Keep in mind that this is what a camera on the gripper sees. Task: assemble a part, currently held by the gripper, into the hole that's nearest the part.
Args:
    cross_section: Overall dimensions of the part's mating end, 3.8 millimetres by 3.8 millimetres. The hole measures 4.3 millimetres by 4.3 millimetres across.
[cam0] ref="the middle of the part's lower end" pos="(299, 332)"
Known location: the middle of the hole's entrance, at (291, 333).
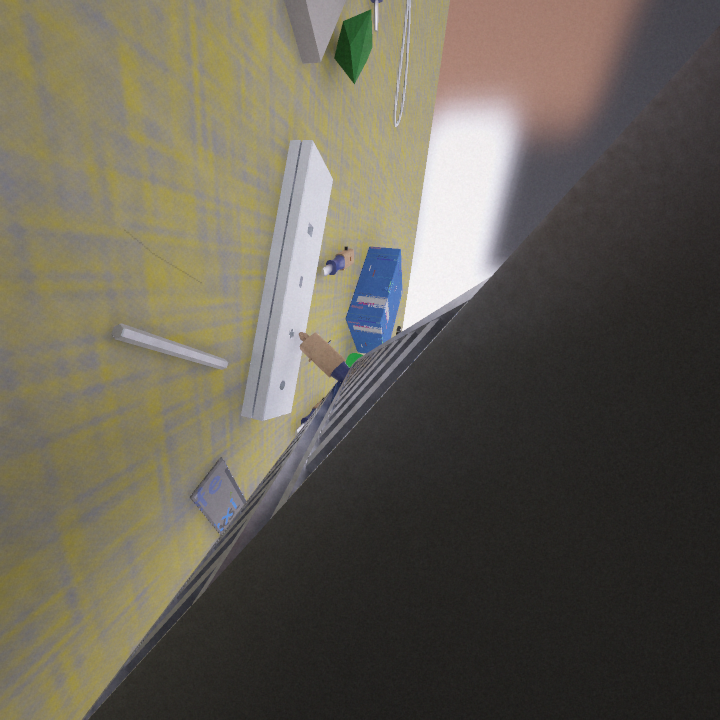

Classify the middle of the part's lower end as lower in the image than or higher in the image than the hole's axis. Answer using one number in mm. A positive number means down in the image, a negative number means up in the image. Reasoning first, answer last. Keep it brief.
Tip at (299, 332), hole at (291, 333)
Gap along the axis ≈ 0.6 mm
Pushed straight in, it lands at (298, 332)
Its miss has a component of 2.0 px up in the image
Scale that way ≈ 2.17 px/mm
Offset = 2.0 / 2.17 = 0.9 mm
=> -0.9
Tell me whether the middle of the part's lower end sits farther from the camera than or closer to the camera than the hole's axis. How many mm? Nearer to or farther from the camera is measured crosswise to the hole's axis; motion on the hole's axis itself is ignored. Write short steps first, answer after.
Tip at (299, 332), hole at (291, 333)
Gap along the axis ≈ 0.6 mm
Pushed straight in, it lands at (298, 332)
Its miss has a component of 6.7 px farther from the camera
Scale that way ≈ 1.03 px/mm
Offset = 6.7 / 1.03 = 6.5 mm
=> 6.5 mm farther
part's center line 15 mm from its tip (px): (322, 353)
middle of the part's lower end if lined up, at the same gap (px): (292, 333)
